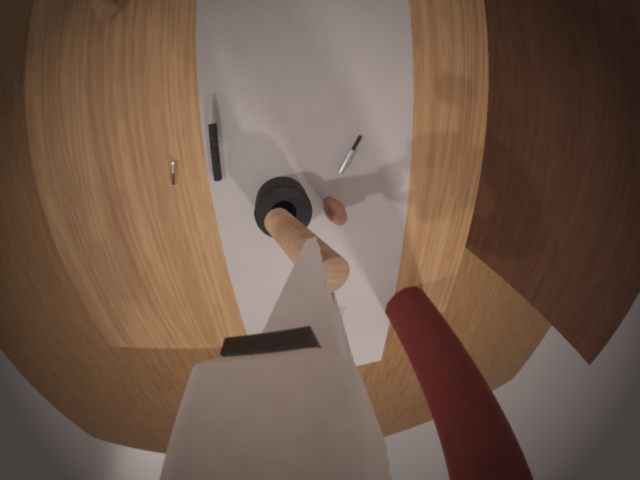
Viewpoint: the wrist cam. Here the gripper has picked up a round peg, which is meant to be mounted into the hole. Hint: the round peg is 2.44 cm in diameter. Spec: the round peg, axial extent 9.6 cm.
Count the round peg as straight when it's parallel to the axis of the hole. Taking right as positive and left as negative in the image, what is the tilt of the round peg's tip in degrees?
-16°

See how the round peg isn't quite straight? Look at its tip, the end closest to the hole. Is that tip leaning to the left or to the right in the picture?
Left

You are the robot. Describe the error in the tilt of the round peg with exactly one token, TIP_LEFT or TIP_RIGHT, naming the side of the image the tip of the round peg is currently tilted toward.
TIP_LEFT

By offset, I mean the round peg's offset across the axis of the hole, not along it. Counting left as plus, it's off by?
6.5 mm

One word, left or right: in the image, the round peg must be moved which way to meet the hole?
right
